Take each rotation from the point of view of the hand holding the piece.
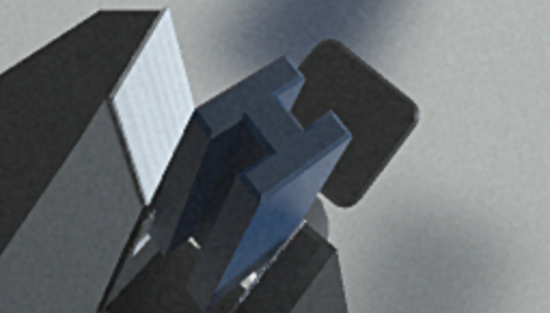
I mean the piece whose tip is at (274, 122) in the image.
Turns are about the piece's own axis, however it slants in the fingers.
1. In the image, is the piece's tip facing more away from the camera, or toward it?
Toward
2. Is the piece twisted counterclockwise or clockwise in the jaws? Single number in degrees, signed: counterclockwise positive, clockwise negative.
+13
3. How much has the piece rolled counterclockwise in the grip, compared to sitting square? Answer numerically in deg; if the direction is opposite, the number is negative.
+13
